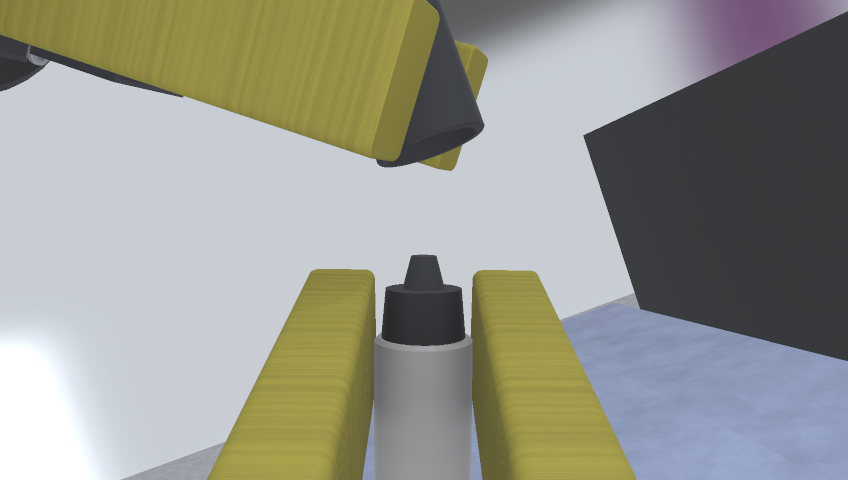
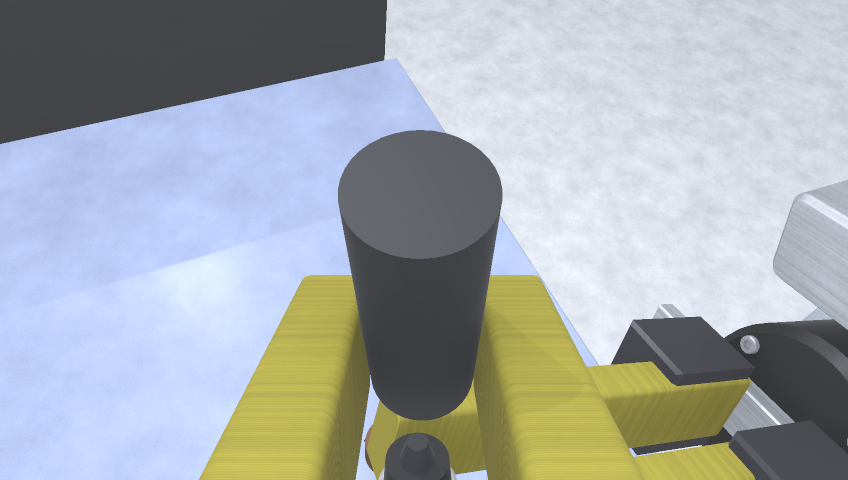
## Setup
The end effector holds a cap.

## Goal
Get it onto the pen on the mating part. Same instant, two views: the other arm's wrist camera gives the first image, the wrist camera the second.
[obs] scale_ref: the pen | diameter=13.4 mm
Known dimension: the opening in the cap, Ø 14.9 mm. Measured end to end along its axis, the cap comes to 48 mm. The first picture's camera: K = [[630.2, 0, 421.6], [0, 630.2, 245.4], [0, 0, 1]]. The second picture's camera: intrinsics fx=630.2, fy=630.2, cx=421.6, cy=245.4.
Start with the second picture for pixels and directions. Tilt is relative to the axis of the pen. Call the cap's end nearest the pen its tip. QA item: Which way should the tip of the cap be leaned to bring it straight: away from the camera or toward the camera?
The tip should be leaned 21° toward the camera.
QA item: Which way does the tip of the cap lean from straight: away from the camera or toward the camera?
The tip leans 21° away from the camera.
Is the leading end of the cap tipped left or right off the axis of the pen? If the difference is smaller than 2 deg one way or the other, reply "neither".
neither
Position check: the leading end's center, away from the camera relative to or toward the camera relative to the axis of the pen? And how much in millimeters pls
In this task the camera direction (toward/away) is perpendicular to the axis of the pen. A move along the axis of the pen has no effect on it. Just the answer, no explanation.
away, 1 mm
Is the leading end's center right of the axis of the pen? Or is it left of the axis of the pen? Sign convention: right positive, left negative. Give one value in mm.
1
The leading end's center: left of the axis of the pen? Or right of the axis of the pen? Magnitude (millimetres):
right, 1 mm
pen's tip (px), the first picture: [423, 255]
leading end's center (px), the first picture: [431, 147]
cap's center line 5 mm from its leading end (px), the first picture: [420, 116]
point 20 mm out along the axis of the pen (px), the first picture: [424, 127]
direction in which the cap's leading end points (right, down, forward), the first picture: [0.33, 0.94, -0.06]
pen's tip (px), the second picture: [417, 441]
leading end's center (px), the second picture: [422, 370]
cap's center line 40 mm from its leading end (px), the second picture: [420, 235]
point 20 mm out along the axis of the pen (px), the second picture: [416, 364]
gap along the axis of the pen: 17 mm
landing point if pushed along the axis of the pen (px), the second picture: [422, 434]
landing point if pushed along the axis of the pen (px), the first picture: [430, 256]
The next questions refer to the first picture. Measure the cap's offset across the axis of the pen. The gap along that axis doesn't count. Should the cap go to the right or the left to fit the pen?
It should go to the left.
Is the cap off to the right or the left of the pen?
It's off to the right.
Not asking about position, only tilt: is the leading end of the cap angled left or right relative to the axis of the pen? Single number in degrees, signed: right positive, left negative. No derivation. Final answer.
20
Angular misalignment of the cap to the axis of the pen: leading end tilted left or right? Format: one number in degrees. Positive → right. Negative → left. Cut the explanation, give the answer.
20
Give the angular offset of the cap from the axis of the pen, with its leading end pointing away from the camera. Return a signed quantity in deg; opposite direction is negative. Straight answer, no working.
-7
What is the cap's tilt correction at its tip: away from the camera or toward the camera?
The tip needs 7° away from the camera.
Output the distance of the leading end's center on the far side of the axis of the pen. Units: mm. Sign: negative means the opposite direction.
-1
